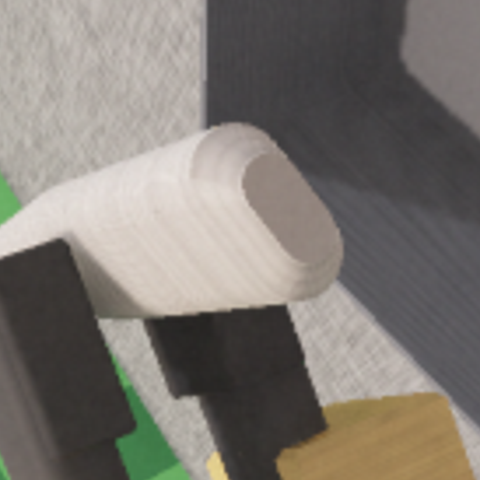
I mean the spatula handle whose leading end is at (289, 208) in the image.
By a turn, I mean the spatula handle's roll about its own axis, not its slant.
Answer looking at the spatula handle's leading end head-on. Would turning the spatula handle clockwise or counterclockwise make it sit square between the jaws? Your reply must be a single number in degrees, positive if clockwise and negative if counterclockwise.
+21
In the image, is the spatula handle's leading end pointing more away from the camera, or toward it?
Toward
